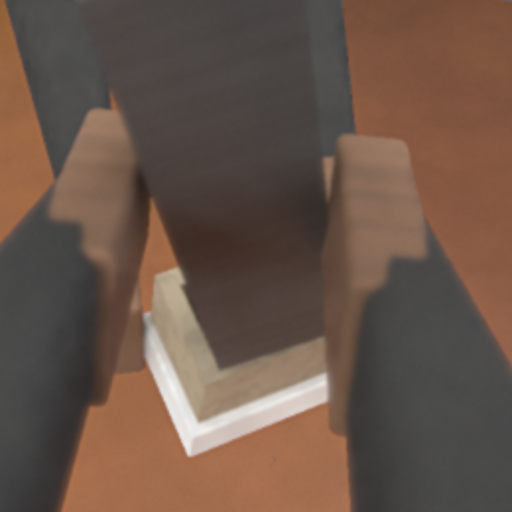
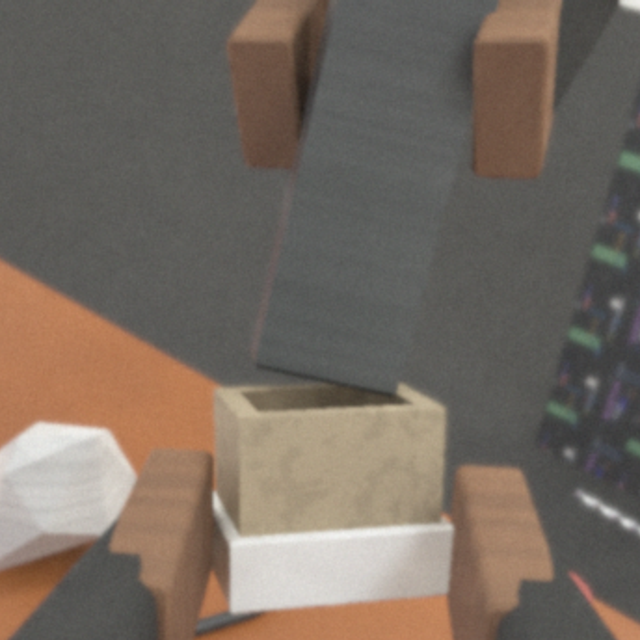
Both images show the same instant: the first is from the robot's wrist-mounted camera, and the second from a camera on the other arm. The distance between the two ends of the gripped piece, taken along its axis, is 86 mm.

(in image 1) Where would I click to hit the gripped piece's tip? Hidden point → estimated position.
[268, 316]

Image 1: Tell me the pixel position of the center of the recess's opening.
[257, 299]

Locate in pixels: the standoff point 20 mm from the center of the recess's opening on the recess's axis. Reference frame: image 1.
[274, 230]

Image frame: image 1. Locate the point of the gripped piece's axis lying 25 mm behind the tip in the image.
[249, 240]

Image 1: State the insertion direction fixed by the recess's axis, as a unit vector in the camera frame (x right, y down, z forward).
[-0.06, 0.61, 0.79]

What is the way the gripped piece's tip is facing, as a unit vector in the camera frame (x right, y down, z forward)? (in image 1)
[0.16, 0.55, 0.82]

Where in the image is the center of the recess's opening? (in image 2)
[324, 397]

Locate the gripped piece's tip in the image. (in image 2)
[319, 376]

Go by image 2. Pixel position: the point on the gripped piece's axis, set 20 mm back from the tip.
[356, 223]

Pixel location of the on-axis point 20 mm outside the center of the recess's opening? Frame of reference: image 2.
[325, 238]

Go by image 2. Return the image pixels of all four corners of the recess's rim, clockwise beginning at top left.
[238, 391], [382, 385], [415, 404], [258, 412]

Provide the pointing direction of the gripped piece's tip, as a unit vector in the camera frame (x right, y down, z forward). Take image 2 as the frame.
[-0.22, 0.95, 0.22]

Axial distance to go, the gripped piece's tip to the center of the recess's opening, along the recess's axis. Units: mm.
2.1 mm

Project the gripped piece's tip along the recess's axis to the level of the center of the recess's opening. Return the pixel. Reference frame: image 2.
[319, 391]

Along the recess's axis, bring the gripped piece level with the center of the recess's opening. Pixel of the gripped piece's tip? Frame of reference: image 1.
[266, 322]

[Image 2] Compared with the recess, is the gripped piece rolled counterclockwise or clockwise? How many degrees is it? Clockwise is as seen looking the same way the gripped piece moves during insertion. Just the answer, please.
clockwise, 8.3 degrees

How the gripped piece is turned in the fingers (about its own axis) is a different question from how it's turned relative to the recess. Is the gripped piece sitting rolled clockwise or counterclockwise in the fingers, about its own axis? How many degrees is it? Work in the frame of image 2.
counterclockwise, 22.0 degrees

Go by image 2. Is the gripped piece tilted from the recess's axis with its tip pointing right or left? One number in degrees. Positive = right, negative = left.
-13.1

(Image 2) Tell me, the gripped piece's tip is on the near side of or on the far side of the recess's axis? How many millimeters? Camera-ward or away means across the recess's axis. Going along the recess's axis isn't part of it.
far side, 3.9 mm

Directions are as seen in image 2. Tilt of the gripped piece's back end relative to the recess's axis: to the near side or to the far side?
far side

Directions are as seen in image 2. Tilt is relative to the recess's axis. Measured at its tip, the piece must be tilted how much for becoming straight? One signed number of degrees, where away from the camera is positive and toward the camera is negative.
+2.1°

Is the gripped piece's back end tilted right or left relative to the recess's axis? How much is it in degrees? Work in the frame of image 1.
left, 11.1 degrees

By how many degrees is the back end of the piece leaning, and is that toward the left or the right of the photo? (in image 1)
11.1°, toward the left.
